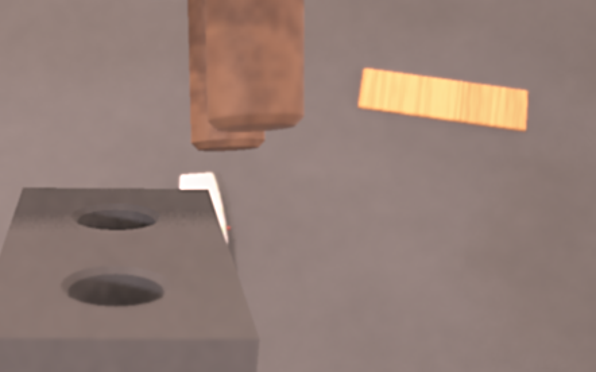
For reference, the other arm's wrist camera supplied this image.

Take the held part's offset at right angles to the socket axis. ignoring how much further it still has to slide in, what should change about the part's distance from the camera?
make it farther
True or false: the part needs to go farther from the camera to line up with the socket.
True
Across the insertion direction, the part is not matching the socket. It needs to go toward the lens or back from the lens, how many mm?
Back from the lens, 2.5 mm.
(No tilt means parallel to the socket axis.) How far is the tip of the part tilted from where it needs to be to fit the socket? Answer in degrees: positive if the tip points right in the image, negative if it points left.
+4°
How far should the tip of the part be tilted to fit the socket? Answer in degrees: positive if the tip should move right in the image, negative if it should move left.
-4°
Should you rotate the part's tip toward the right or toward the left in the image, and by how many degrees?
Toward the left, 4°
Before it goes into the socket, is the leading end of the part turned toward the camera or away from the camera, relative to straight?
toward
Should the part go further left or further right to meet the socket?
left
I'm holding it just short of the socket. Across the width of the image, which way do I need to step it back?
To the left.
